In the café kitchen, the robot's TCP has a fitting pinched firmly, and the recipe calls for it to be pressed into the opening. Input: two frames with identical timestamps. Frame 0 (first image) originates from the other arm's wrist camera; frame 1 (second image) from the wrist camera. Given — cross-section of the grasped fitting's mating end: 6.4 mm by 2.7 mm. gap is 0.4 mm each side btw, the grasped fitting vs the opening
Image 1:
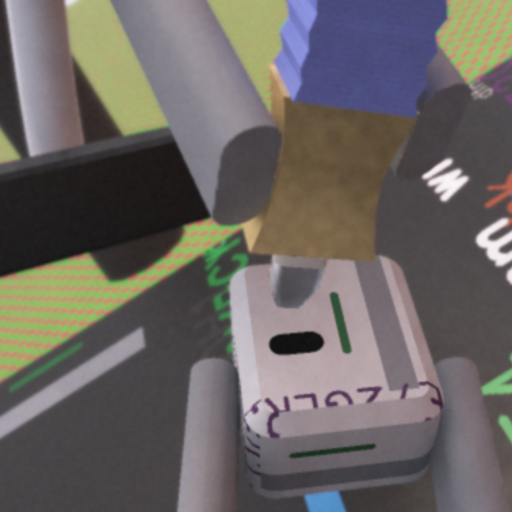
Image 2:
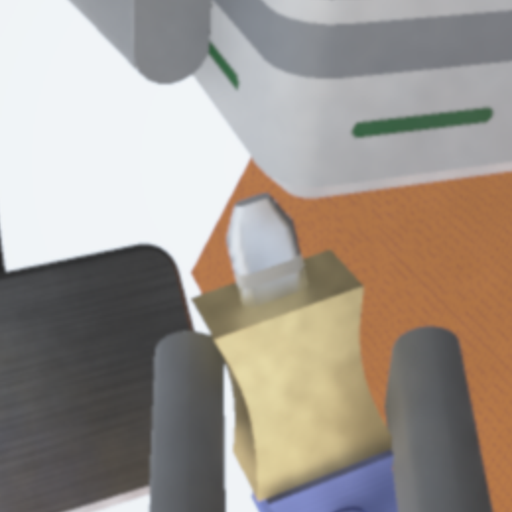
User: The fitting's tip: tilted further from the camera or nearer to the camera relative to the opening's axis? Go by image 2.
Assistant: Further
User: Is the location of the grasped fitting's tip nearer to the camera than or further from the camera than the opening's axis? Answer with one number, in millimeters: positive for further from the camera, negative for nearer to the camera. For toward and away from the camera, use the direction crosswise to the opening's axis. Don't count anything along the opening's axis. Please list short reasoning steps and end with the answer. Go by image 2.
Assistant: Image 2: tip at (252, 199), opening at (289, 103)
Image 1: tip at (288, 304), opening at (296, 343)
Let g be the gap along the axis, d the offset away from image 2's camera, and s the offset to the right in image 2
s ≈ -2.6 mm
In image 2 it looks 8.8 mm out along the axis: 0.9 g - 0.43 d - 0.01 s = 8.8
In image 1 it looks -1.1 mm across the axis (right is positive): 0.52 d + 0.85 s = -1.1
Solving: g = 10.8 mm, d = 2.1 mm
Answer: 2.1
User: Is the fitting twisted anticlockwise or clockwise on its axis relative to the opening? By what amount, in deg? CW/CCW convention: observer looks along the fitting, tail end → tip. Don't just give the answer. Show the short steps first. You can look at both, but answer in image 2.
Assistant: Across its tip, its midline runs from (235, 205) to (269, 194)
Matched to the opening, that would run from (235, 205) to (269, 193)
So it's rolled about 2° anticlockwise
Answer: 2° anticlockwise
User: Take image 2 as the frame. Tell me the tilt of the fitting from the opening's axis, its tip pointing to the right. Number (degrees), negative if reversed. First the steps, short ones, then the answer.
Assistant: Tip at (252, 199)
30 mm back along its center line: (318, 470)
If it were straight, that would be at (236, 456)
The difference has a component of 82.3 px to the right
At about 10.06 px/mm, that's 82.3 / 10.06 = 8.2 mm
Its tail end leans asin(8.2 / 30) = 16° that way, so its tip points to the left
Answer: -16
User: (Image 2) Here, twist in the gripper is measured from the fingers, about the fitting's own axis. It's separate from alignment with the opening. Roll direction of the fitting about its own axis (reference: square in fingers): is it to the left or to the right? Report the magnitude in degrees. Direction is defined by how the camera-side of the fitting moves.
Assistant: 15° right
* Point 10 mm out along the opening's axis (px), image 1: (298, 289)
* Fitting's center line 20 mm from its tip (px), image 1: (326, 153)
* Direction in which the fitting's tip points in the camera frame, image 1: [-0.22, 0.85, 0.48]
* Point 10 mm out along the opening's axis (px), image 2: (282, 206)
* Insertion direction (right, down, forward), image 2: [0.07, -0.88, -0.48]
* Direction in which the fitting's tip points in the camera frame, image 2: [-0.20, -0.90, -0.38]
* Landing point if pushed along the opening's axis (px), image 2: (259, 89)
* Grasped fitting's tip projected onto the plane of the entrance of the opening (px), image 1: (287, 362)
